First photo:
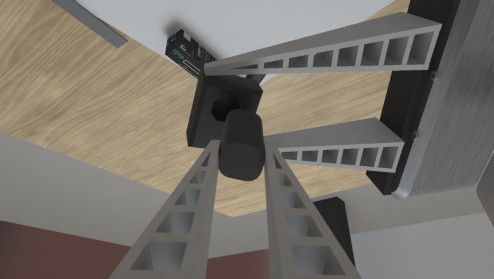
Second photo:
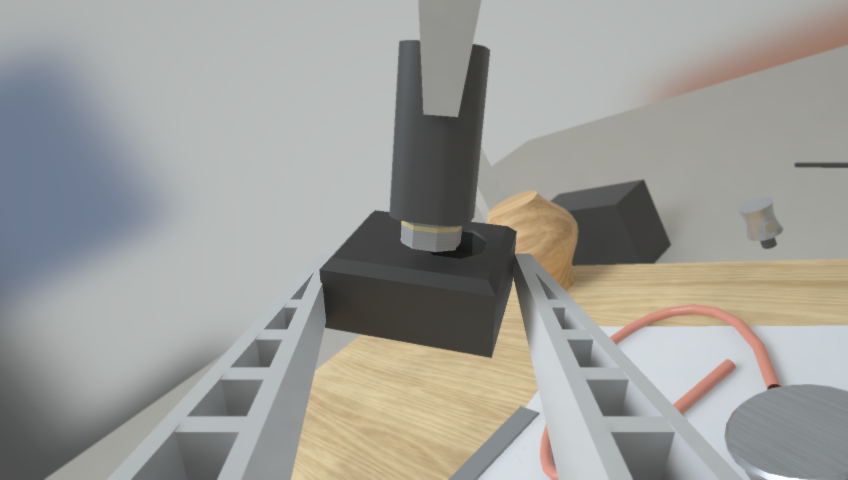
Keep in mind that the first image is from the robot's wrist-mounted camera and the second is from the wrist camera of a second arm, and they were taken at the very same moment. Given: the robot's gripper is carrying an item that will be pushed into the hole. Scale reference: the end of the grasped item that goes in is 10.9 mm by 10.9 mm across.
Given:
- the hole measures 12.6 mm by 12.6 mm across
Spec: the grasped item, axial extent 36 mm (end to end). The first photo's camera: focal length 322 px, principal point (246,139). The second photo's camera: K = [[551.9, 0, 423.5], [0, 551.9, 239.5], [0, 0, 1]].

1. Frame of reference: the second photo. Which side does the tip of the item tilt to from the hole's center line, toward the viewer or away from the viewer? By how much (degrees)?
Toward, 12 degrees
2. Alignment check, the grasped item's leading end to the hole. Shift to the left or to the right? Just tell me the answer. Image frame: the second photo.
Right
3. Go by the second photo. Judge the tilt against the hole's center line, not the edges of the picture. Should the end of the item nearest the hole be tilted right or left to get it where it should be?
right
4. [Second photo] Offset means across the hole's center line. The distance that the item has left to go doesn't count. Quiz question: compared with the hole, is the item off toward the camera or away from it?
Toward it
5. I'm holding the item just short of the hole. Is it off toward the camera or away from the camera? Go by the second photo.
It's off toward the camera.
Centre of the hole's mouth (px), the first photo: (226,109)
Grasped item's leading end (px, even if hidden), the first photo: (242,120)
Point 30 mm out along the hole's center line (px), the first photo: (238,143)
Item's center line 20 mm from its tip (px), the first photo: (242,141)
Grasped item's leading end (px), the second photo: (430,243)
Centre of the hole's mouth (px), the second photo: (454,242)
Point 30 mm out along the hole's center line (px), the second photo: (458,96)
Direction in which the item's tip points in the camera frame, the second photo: [-0.07, 0.97, 0.25]
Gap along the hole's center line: 3 mm
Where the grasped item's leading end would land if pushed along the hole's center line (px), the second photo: (430,258)
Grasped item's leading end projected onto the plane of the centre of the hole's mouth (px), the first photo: (241,117)
